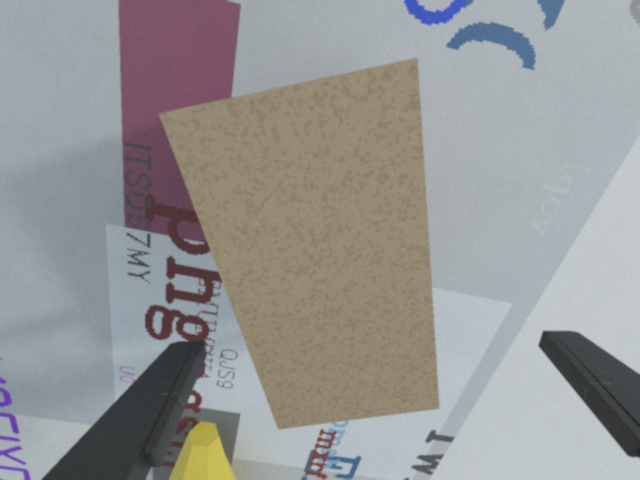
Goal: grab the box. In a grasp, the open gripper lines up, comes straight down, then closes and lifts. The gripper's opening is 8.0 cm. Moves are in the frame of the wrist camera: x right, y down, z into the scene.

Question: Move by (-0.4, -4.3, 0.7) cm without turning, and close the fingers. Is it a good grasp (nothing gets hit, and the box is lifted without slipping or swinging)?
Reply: Yes.

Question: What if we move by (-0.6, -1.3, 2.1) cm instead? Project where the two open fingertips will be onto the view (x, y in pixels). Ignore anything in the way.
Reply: (209, 282) and (474, 274)

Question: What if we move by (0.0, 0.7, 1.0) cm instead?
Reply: (219, 360) and (513, 352)

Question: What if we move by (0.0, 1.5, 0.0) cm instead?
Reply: (206, 409) and (539, 401)
